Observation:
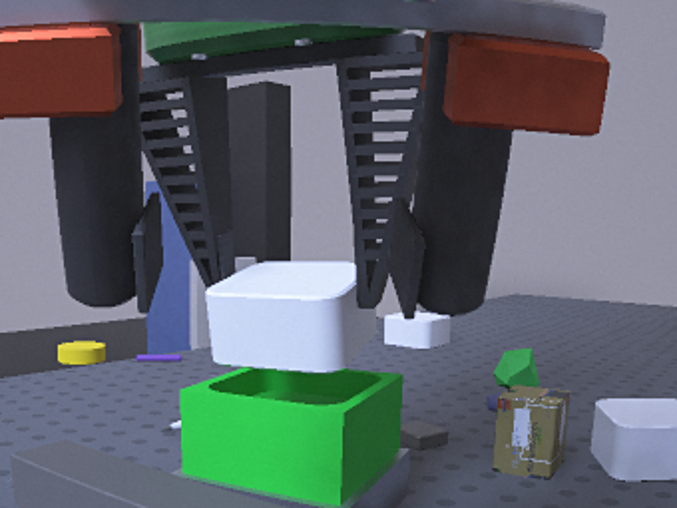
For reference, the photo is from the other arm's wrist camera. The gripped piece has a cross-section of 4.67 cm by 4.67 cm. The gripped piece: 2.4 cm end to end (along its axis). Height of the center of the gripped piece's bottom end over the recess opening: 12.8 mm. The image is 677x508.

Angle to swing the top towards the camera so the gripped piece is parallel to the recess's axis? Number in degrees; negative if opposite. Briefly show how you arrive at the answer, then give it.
If it were straight, the gripped piece would be seen about 80° from end-on
It's seen about 71° from end-on
Its top leans 80 - 71 = 9° towards the camera, so its bottom points away from the camera
So: -9
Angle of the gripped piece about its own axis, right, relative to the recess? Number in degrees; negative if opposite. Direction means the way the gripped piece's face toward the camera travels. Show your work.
Across its bottom, its midline runs from (238, 342) to (360, 350)
Matched to the recess, that would run from (240, 341) to (359, 352)
So it's rolled about 4° right
So: 4
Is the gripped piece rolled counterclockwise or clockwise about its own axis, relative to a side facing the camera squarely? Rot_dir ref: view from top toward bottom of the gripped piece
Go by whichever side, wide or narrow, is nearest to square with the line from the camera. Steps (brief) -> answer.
Across its bottom, its midline runs from (238, 342) to (360, 350)
Square to the camera, that would run from (231, 351) to (363, 341)
So it's rolled about 23° clockwise
So: Clockwise
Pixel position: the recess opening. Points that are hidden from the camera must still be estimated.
(297, 382)
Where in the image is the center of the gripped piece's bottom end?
(297, 346)
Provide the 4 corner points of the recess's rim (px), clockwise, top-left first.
(197, 388), (268, 362), (389, 375), (335, 408)
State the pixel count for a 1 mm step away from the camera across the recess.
0.7
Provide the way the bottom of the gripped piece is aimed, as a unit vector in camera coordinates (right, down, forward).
[0.08, 0.97, 0.23]
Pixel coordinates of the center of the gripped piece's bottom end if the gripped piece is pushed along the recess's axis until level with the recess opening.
(297, 383)
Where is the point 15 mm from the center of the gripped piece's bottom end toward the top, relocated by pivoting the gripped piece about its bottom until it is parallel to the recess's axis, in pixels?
(297, 302)
